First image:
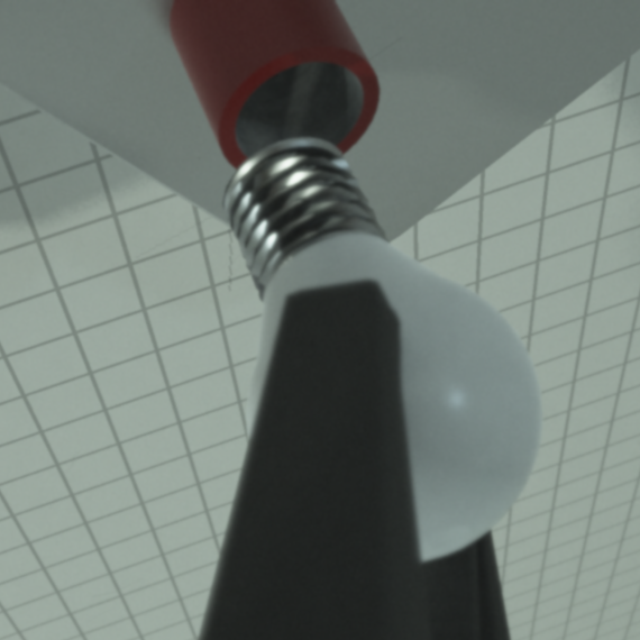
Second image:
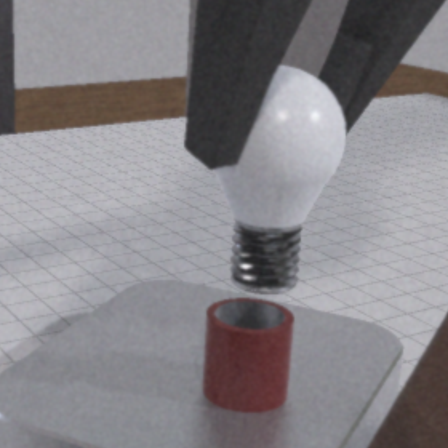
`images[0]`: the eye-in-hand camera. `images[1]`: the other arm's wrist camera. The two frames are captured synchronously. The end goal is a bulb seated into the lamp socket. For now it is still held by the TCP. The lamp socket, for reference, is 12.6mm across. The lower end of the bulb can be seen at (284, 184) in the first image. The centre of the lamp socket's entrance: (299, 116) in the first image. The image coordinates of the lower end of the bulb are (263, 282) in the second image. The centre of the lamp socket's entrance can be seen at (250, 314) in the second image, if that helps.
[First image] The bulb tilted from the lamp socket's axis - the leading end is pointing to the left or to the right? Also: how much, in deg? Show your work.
Leading end at (284, 184)
30 mm back along its center line: (412, 457)
If it were straight, that would be at (412, 457)
The difference has a component of 0.0 px to the right
At about 13.05 px/mm, that's 0.0 / 13.05 = 0.0 mm
Its tail end leans asin(0.0 / 30) = 0° that way
Answer: 0°
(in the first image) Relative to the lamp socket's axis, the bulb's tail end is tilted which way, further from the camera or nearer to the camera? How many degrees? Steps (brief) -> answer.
If it were straight, the bulb would be seen about 50° from end-on
It's seen about 50° from end-on
Its tail end leans 50 - 50 = 0°
Answer: 0°
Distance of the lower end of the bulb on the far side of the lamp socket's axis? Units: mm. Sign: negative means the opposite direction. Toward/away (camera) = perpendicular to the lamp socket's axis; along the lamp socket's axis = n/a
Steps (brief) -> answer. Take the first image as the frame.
The first image: leading end at (284, 184), lamp socket at (299, 116)
The second image: leading end at (263, 282), lamp socket at (250, 314)
Let g be the gap along the axis, d the offset away from the first image's camera, and s the offset to the right in the first image
s ≈ -3.9 mm
In the first image it looks 4.6 mm out along the axis: 0.74 g + 0.68 d + 0.01 s = 4.6
In the second image it looks 1.9 mm across the axis (right is positive): 0.64 d - 0.77 s = 1.9
Solving: g = 7.9 mm, d = -1.7 mm
Answer: -1.7
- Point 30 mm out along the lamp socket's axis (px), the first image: (423, 365)
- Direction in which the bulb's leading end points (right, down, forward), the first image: [-0.32, -0.79, 0.52]
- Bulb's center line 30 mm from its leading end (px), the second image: (275, 112)
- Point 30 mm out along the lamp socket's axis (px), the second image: (261, 153)
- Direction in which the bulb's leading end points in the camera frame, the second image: [-0.02, 0.95, 0.33]
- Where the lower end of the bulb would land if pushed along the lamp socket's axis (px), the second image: (260, 324)
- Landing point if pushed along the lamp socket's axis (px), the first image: (255, 123)
